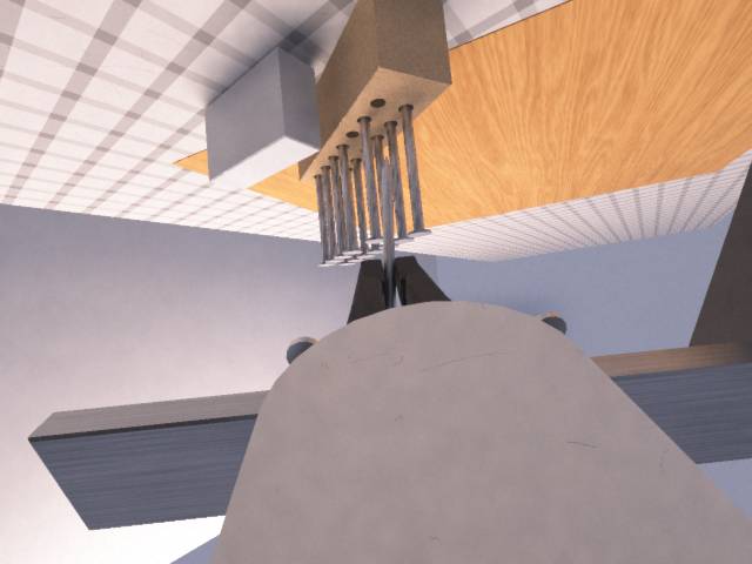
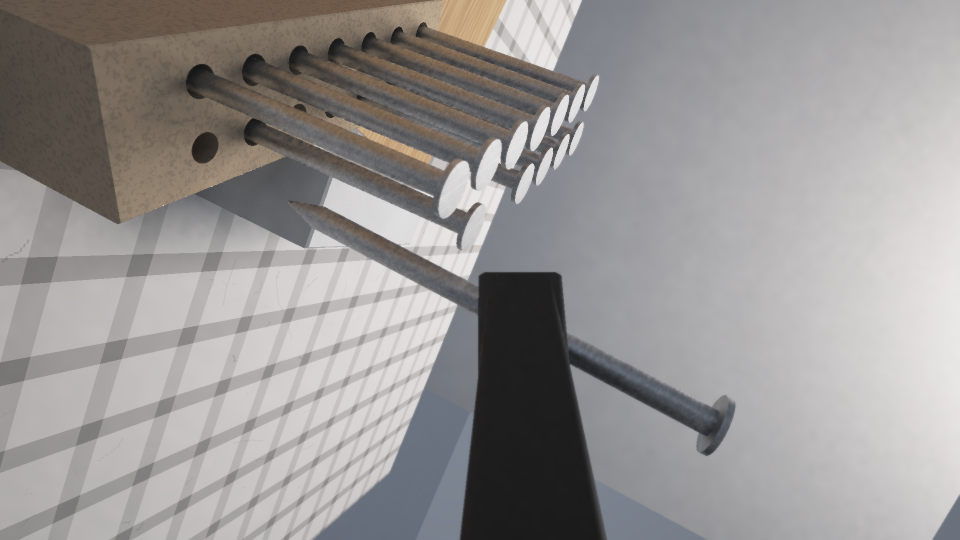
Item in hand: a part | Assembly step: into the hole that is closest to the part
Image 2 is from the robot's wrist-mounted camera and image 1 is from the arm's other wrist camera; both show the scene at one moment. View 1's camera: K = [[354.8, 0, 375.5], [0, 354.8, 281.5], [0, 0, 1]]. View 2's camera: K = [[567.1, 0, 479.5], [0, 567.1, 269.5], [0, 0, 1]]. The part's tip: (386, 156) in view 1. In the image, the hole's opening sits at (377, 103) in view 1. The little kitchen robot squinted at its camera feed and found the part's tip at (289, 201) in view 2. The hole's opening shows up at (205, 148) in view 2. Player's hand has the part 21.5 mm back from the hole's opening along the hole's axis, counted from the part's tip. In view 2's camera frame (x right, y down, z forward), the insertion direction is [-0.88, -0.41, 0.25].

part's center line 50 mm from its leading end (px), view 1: (390, 298)
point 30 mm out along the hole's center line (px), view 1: (386, 183)
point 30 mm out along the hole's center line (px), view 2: (342, 211)
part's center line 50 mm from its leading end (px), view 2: (561, 344)
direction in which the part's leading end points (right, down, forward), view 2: [-0.87, -0.45, 0.19]
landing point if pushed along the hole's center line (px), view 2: (191, 155)
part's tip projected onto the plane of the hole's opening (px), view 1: (380, 98)

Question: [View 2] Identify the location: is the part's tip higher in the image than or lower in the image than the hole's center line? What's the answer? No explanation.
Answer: lower

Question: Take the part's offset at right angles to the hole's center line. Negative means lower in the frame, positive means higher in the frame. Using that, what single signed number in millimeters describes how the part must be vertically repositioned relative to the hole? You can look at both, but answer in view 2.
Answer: +2 mm

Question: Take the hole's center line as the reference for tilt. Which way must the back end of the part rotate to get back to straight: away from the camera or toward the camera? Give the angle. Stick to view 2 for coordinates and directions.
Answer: Toward the camera, 4°

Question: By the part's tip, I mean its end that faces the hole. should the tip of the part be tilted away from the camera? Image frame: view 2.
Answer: yes

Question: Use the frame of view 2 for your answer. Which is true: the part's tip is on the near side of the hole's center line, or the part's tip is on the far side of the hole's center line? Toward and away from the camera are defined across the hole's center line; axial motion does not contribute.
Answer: near side

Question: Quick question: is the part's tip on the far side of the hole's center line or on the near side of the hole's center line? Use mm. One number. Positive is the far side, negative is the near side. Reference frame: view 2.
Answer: -2

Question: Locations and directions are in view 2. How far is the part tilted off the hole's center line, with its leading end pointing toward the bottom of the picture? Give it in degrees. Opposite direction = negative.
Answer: -2

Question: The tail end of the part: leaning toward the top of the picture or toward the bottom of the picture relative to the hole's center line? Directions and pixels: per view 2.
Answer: down

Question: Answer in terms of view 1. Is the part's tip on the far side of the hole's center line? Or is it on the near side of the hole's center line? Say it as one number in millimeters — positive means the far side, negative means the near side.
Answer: -3

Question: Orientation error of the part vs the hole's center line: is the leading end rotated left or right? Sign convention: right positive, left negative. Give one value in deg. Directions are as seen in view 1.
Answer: 4

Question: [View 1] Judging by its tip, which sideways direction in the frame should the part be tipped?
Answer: Left
